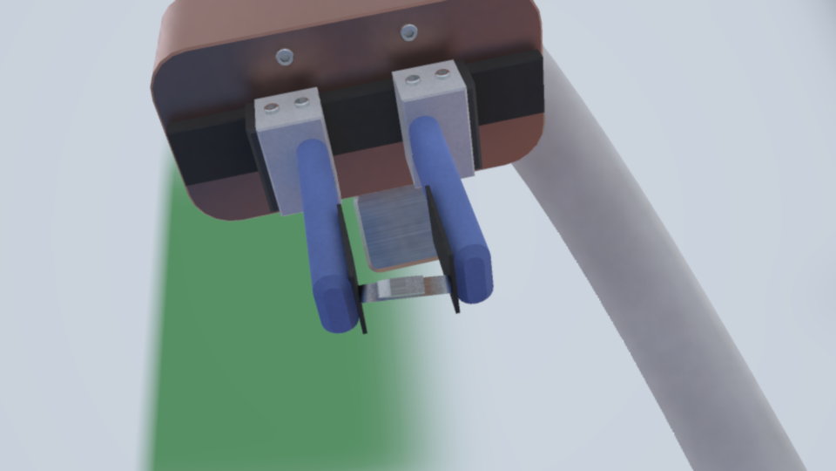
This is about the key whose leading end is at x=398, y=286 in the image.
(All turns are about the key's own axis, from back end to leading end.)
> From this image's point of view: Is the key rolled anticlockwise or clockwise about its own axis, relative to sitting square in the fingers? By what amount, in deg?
Clockwise, 6°
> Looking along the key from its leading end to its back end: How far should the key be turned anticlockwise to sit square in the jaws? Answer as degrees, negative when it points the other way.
6
